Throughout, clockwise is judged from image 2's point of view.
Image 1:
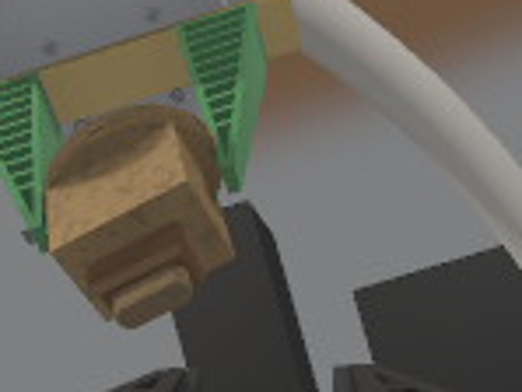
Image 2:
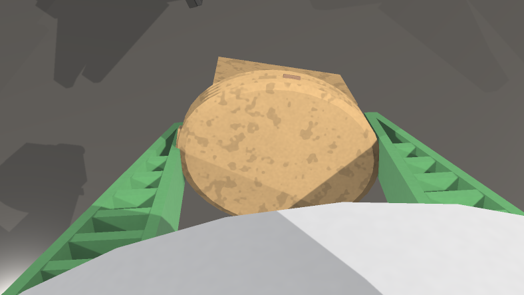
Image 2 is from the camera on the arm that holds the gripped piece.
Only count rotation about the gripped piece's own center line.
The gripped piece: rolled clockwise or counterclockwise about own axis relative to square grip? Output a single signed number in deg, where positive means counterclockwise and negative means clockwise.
-11.6
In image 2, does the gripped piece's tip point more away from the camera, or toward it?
away
